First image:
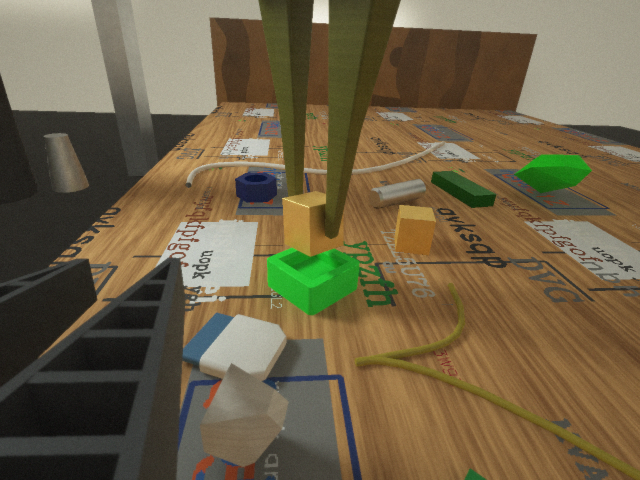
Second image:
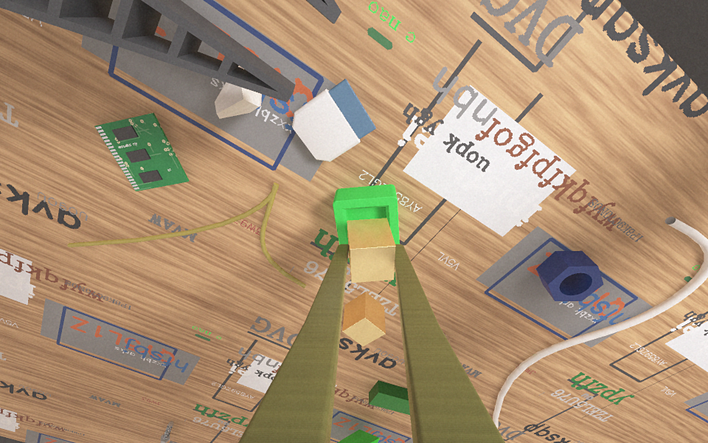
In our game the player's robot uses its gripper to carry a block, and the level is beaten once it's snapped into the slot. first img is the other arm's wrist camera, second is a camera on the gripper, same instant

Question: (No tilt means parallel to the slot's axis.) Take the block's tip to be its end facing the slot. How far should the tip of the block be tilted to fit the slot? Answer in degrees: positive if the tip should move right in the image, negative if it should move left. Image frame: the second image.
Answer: +7°

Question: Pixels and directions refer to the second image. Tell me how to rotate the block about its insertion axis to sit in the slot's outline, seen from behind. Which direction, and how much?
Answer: Counterclockwise, 5 degrees

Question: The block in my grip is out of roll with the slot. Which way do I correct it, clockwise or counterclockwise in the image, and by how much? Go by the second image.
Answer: Counterclockwise, by 5°.

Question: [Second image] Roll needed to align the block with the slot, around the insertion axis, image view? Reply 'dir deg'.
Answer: ccw 5
